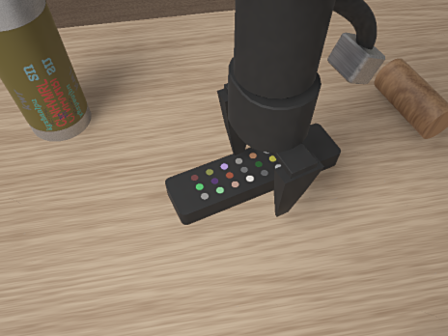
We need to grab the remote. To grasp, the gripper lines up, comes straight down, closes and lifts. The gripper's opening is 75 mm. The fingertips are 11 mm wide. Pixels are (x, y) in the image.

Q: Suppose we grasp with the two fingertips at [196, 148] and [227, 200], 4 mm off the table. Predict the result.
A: A finger hits the remote on the way in.
